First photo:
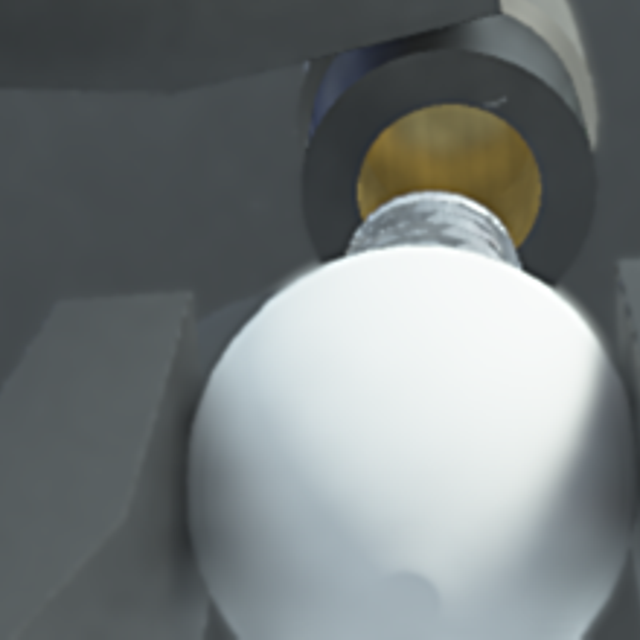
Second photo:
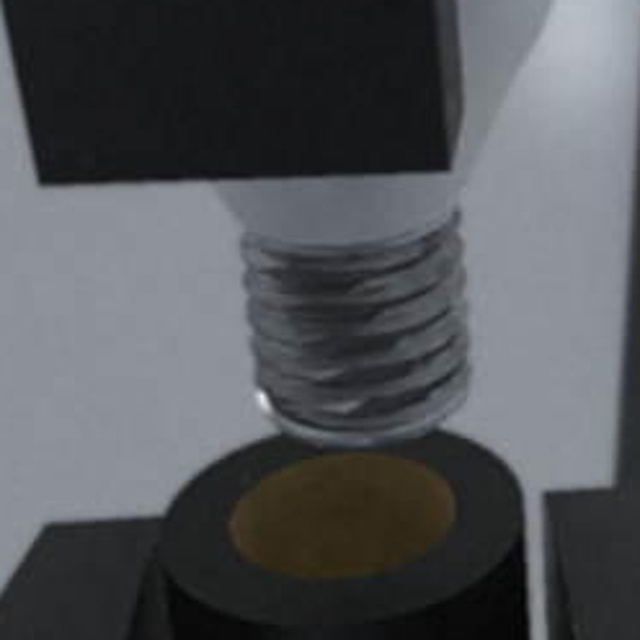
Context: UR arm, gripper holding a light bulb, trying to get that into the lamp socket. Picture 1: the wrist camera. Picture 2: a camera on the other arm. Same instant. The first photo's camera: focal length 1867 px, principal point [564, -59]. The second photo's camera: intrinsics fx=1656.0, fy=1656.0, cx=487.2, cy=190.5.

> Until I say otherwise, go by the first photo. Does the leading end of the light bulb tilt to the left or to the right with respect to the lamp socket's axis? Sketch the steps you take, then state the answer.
Leading end at [431, 271]
30 mm back along its center line: [415, 467]
If it were straight, that would be at [433, 466]
The difference has a component of 18.3 px to the left
At about 16.14 px/mm, that's 18.3 / 16.14 = 1.1 mm
Its tail end leans asin(1.1 / 30) = 2° that way, so its leading end points to the right
Answer: Right
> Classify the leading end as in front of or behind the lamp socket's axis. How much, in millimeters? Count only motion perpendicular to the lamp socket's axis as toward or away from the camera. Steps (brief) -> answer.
The first photo: leading end at [431, 271], lamp socket at [449, 191]
The second photo: leading end at [366, 392], lamp socket at [342, 512]
Let g be the gap along the axis, d the offset away from the first photo's camera, and s the offset to the right in the first photo
s ≈ -1.6 mm
In the first photo it looks 6.1 mm out along the axis: 0.36 g + 0.93 d + 0.01 s = 6.1
In the second photo it looks 7.3 mm out along the axis: 0.84 g - 0.13 d + 0.53 s = 7.3
Solving: g = 10.1 mm, d = 2.7 mm
Answer: 2.7 mm behind
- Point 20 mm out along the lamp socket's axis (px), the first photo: [453, 292]
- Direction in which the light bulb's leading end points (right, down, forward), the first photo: [-0.03, -0.24, 0.97]
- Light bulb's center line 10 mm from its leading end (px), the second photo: [352, 252]
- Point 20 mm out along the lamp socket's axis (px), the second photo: [315, 240]
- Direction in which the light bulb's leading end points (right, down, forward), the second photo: [0.05, 0.91, 0.42]
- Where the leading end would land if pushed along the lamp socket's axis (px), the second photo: [378, 526]
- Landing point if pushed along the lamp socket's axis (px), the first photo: [431, 222]
